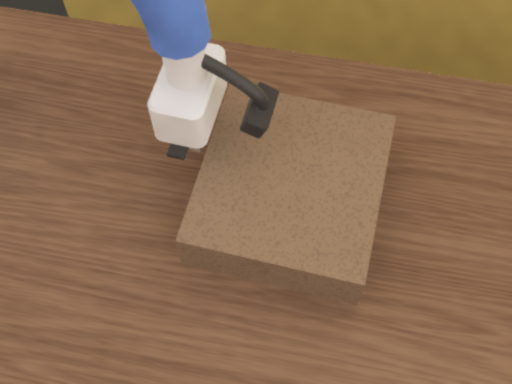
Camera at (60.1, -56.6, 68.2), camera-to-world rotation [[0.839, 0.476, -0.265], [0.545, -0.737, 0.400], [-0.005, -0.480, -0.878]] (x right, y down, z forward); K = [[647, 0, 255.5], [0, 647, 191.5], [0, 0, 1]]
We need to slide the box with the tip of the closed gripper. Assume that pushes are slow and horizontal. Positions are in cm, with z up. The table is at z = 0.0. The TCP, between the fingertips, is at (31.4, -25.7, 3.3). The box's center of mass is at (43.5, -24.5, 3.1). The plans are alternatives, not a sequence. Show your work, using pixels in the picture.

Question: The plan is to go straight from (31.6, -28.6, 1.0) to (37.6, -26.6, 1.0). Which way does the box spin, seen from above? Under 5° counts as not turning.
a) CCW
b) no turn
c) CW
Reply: Center of mass: (290, 188)
Path: (186, 175) to (238, 186)
Looking along the push, its line passes 0.1 cm right of the center of mass.
That leaves almost no lever to turn it.
Answer: b

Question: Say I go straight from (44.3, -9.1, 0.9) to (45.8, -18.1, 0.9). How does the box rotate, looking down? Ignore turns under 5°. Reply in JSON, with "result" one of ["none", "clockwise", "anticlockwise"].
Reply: Center of mass: (290, 188)
Path: (358, 111) to (332, 167)
Looking along the push, its line passes 3.2 cm left of the center of mass.
Pushing on the left turns it clockwise.
Answer: {"result": "clockwise"}

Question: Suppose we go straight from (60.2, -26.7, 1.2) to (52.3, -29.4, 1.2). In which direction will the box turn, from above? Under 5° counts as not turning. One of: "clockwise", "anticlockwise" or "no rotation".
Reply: Center of mass: (290, 188)
Path: (408, 284) to (334, 267)
Looking along the push, its line passes 7.4 cm left of the center of mass.
Pushing on the left turns it clockwise.
Answer: clockwise
